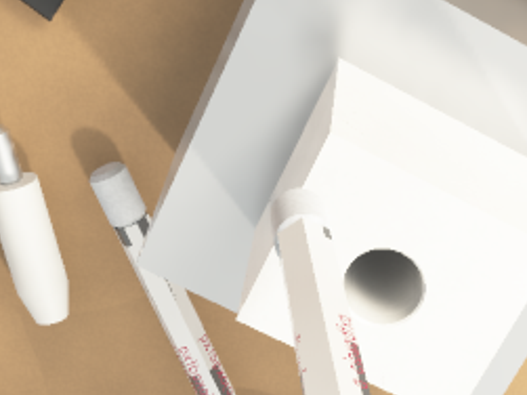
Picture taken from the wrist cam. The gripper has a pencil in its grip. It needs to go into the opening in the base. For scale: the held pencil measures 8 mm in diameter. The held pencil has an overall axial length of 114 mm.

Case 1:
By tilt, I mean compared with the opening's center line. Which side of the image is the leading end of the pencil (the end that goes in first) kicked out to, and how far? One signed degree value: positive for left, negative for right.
8°
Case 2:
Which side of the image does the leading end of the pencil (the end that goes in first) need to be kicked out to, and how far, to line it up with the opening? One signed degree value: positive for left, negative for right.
-8°
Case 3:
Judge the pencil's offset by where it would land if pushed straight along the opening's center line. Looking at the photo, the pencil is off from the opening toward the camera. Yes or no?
Yes
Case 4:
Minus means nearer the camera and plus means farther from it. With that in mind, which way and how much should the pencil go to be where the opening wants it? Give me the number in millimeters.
+13 mm
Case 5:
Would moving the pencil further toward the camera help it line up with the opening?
No
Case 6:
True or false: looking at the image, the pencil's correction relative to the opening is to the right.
True
